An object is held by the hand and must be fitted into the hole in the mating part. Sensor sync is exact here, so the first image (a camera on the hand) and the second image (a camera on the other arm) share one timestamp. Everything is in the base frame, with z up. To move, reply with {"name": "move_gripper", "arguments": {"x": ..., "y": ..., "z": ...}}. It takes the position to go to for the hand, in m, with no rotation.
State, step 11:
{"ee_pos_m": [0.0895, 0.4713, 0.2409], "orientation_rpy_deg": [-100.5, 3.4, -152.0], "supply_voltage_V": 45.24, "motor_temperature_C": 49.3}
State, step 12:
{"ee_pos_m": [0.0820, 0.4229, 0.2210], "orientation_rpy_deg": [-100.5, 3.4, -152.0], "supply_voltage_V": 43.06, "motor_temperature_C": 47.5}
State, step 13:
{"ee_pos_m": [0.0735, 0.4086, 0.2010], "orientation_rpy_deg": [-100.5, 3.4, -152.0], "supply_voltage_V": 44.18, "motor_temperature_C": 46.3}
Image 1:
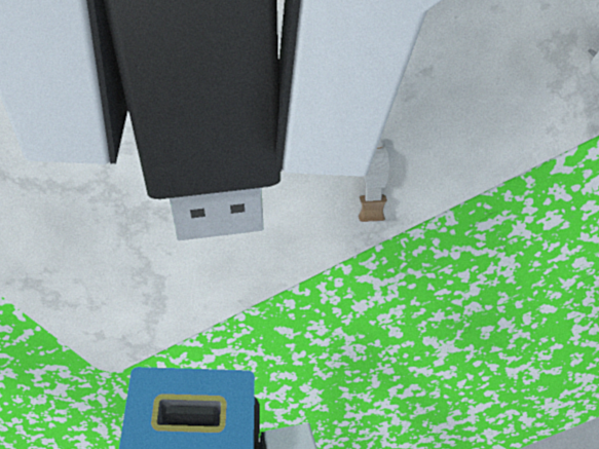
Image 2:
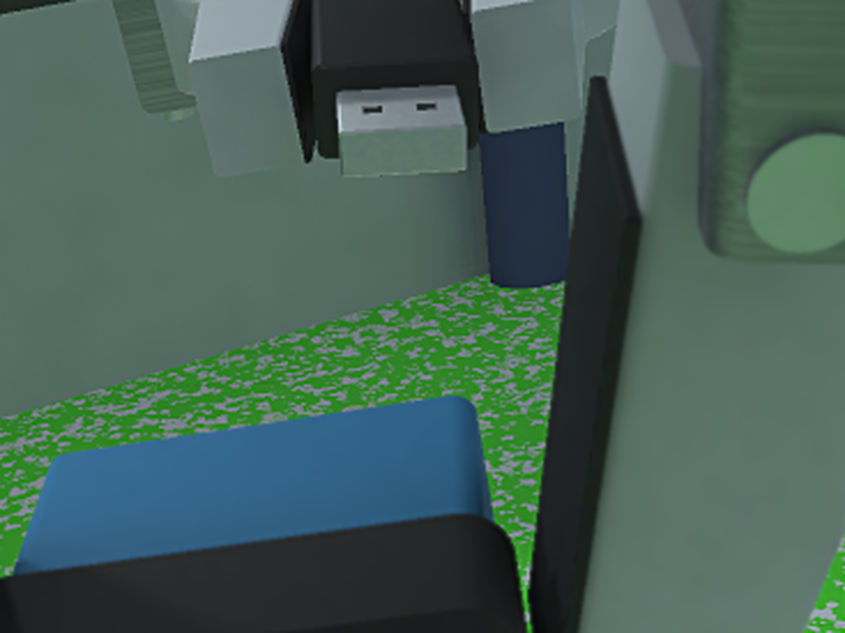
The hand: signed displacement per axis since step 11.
[-0.0160, -0.0627, -0.0399]

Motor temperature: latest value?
46.3 C

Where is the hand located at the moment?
[0.0735, 0.4086, 0.2010]
